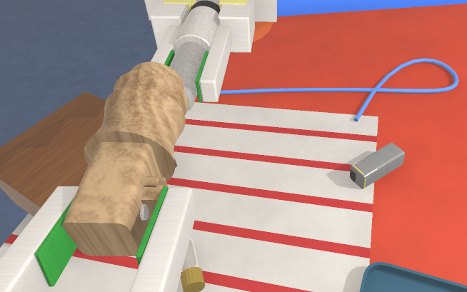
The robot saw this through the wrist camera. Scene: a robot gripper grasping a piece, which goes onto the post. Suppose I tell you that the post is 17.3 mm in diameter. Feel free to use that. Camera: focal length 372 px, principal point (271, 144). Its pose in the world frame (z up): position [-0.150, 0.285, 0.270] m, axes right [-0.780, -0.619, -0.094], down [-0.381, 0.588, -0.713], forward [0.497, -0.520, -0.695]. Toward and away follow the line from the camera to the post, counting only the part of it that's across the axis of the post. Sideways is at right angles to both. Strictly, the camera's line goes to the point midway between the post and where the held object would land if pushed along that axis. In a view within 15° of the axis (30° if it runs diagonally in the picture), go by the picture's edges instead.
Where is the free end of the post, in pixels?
(174, 101)

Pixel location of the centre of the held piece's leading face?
(156, 83)

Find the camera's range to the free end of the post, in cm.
18.1 cm

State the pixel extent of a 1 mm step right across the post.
2.2

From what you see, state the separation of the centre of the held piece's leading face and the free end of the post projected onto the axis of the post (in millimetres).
4.1

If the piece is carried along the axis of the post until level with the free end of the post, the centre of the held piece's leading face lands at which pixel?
(159, 78)

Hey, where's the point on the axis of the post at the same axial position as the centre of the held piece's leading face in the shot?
(172, 106)

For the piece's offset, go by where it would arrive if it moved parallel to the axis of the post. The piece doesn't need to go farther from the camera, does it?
Yes, it does.

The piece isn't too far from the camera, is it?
No, it isn't.

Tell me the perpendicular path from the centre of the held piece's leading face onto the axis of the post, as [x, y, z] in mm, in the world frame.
[-3.2, -1.9, -12.5]

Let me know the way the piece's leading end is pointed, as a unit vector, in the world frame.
[0.61, -0.79, 0.06]

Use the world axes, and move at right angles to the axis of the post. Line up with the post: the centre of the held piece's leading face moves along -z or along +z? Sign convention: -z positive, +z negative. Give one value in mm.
+12.5

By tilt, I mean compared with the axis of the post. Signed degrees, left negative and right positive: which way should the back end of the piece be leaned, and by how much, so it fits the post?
-4.1°

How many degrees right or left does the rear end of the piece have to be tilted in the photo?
4.1° left.

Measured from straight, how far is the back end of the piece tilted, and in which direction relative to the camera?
2.9°, away from the camera

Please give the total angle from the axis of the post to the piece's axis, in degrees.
5.0
